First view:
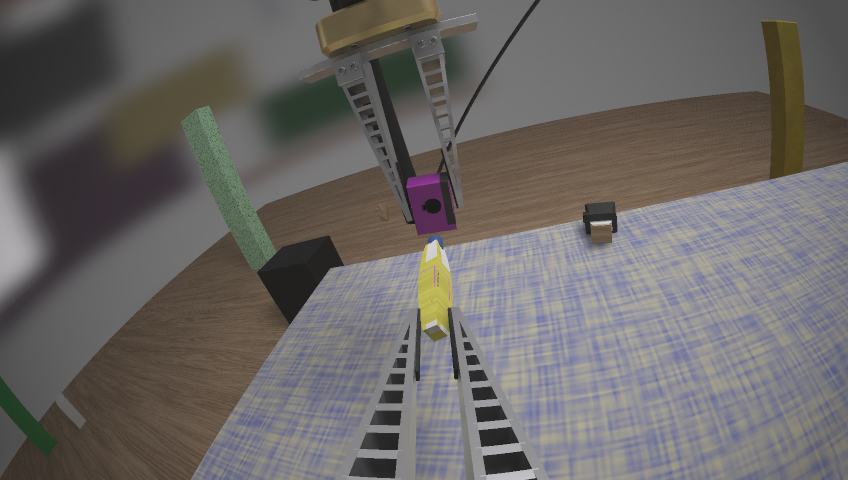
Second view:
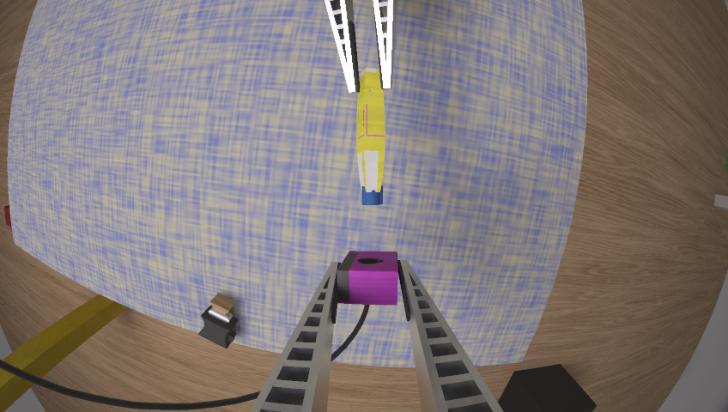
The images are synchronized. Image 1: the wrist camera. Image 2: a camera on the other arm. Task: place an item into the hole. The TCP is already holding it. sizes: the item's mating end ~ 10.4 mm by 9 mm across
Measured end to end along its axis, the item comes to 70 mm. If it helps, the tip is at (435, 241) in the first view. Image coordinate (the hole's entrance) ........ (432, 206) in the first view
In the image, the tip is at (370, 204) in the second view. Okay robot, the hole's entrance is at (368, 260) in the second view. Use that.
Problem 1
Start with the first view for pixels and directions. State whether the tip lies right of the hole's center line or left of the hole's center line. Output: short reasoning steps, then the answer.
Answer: Tip at (435, 241), hole at (432, 206)
Gap along the axis ≈ 26.1 mm
Pushed straight in, it lands at (435, 219)
Its miss has a component of 2.5 px right
Scale that way ≈ 1.57 px/mm
Offset = 2.5 / 1.57 = 1.6 mm
Final answer: Right
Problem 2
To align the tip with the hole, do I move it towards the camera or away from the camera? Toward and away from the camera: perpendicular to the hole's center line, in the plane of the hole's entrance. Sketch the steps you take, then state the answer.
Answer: The first view: tip at (435, 241), hole at (432, 206)
The second view: tip at (370, 204), hole at (368, 260)
Let g be the gap along the axis, d the offset away from the first view's camera, and s the offset to the right in the first view
s ≈ 1.6 mm
In the first view it looks 20.3 mm out along the axis: 0.45 g + 0.89 d - 0.01 s = 20.3
In the second view it looks 27.7 mm out along the axis: 0.96 g + 0.26 d + 0.07 s = 27.7
Solving: g = 26.1 mm, d = 9.6 mm
Final answer: Towards
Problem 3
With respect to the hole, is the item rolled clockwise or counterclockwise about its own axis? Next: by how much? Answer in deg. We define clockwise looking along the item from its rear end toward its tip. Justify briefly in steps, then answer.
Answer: Across its tip, its midline runs from (428, 245) to (442, 237)
Matched to the hole, that would run from (426, 242) to (443, 240)
So it's rolled about 23° counterclockwise
Final answer: 23 degrees counterclockwise
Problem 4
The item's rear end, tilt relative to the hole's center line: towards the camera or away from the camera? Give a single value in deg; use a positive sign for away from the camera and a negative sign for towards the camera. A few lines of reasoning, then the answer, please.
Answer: If it were straight, the item would be seen about 33° from end-on
It's seen about 33° from end-on
Its rear end leans 33 - 33 = 0°
Final answer: 0
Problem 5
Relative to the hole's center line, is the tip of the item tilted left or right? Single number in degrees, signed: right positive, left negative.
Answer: 0
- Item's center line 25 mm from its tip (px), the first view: (435, 267)
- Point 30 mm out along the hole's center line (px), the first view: (432, 230)
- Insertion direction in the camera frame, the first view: [0.02, -0.53, 0.85]
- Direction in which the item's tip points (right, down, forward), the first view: [0.02, -0.53, 0.85]
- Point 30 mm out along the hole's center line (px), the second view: (368, 197)
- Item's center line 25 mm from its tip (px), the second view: (370, 154)
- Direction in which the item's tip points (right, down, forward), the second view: [0.00, 1.00, 0.07]
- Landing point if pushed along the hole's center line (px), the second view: (370, 255)
